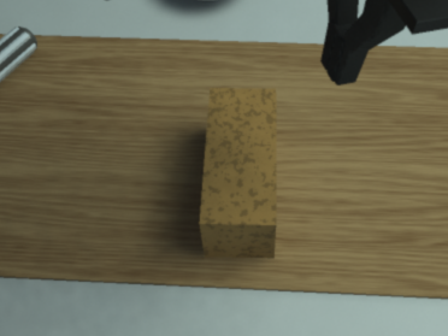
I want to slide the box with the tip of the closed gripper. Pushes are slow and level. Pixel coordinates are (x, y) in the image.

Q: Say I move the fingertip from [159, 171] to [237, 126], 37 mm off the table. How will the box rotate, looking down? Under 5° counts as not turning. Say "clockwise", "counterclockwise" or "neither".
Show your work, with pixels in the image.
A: In the image, it goes mostly right.
The center of mass is at [241, 170]. Projected to the push's height, it's at [240, 155].
The push's line passes above the center of mass.
Pushing right, above the center of mass, turns it clockwise.
Answer: clockwise
